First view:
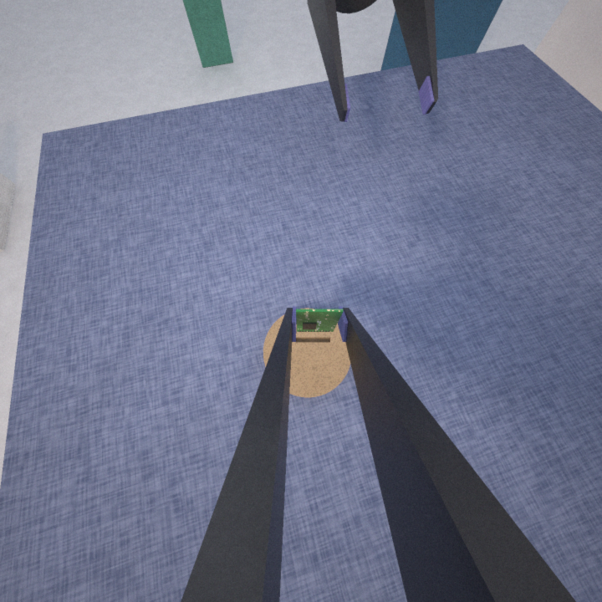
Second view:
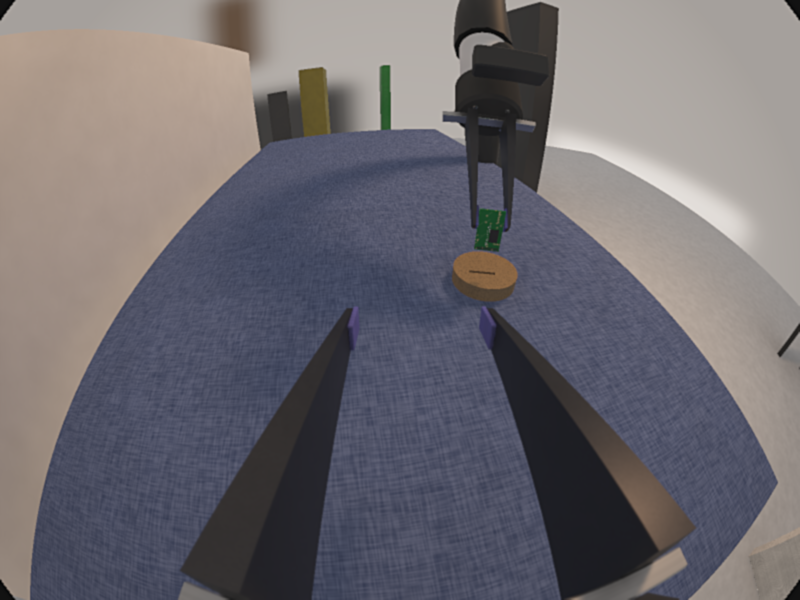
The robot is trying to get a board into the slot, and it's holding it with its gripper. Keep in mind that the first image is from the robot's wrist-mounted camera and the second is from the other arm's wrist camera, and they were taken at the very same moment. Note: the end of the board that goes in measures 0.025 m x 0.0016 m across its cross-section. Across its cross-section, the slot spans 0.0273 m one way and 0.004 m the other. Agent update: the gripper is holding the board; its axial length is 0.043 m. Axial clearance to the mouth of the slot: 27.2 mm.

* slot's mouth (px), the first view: [313, 339]
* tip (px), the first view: [315, 330]
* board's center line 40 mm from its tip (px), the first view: [319, 312]
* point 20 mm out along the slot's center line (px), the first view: [314, 334]
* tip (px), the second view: [486, 250]
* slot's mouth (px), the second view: [482, 272]
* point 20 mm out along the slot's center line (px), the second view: [485, 256]
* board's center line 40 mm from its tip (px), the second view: [492, 213]
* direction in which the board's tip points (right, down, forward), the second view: [0.00, 0.76, 0.65]
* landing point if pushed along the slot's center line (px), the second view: [482, 272]
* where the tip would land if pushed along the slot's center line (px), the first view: [313, 339]

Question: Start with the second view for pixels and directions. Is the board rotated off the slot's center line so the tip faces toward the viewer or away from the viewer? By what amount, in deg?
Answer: 0°

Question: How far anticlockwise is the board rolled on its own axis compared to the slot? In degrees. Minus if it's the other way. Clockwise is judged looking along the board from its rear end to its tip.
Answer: 0
